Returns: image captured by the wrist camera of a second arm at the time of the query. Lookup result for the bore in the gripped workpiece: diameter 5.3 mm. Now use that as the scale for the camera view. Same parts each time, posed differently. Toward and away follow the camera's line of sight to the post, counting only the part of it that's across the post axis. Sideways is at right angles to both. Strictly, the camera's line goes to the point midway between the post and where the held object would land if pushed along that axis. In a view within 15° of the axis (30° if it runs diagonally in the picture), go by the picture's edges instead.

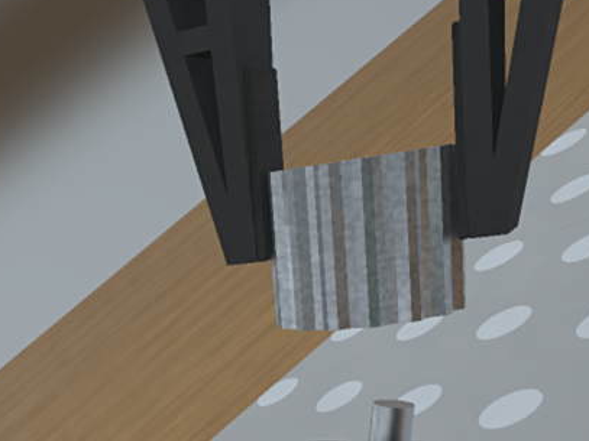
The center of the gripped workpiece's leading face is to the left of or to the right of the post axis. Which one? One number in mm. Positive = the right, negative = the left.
-4.3
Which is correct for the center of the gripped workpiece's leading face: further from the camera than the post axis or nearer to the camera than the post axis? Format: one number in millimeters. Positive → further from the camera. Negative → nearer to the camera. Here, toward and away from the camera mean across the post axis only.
+4.4
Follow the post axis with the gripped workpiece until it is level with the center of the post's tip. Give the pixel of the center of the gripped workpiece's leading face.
[359, 394]

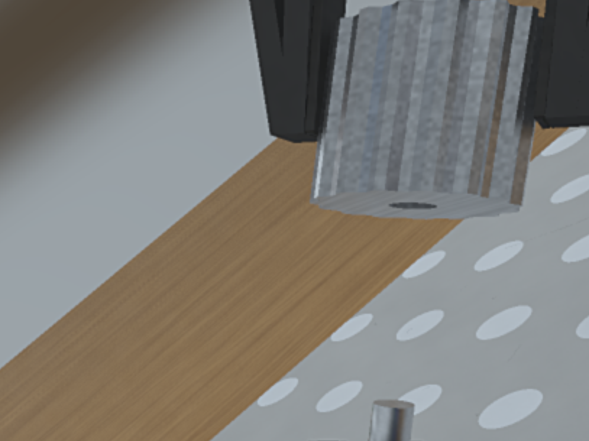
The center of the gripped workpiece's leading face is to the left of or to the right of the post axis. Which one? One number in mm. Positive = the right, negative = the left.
-0.7
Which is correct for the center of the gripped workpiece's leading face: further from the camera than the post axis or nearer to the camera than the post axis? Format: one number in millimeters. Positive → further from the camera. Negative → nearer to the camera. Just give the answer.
-4.3
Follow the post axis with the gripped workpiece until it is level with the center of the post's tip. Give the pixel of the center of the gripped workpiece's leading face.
[387, 410]

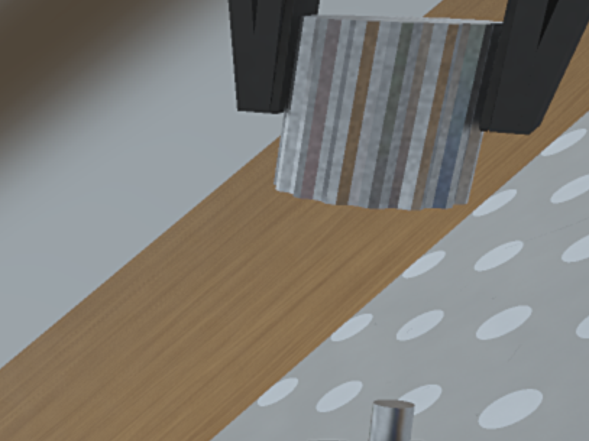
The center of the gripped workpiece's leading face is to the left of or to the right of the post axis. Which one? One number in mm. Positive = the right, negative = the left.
-5.9
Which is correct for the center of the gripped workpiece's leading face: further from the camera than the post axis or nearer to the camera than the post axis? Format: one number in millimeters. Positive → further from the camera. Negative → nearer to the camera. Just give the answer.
+3.3
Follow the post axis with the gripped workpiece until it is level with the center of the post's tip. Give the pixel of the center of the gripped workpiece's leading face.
[346, 395]

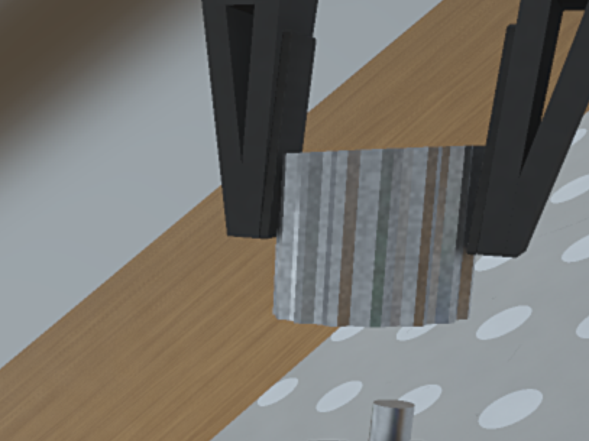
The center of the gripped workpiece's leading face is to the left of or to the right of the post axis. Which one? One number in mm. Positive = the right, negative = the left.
-4.2
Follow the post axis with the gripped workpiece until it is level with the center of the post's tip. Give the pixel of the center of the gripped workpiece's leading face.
[358, 402]

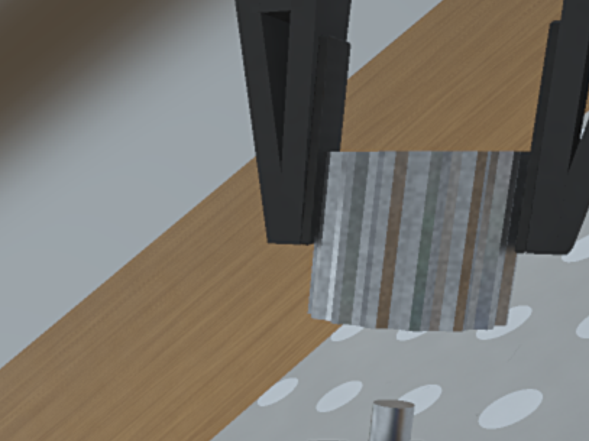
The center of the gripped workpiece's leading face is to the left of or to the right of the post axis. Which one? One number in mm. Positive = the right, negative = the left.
0.0
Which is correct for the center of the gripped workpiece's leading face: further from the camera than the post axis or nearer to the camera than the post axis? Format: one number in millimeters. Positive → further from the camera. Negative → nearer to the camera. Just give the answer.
0.0
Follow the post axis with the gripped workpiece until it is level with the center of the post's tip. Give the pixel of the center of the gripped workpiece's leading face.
[393, 403]
